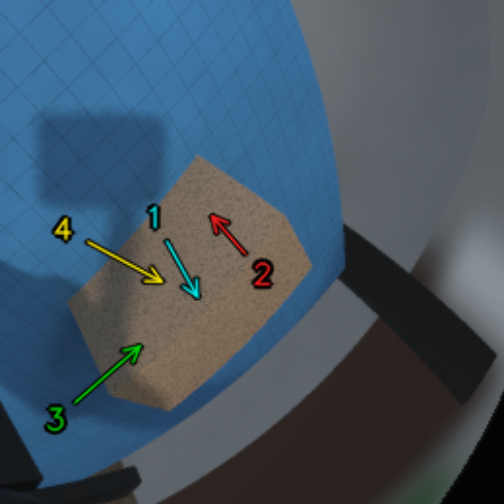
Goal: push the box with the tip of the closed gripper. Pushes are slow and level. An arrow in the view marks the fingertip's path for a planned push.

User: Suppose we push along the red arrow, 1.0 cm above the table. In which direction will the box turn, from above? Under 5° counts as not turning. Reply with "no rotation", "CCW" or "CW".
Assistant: CCW
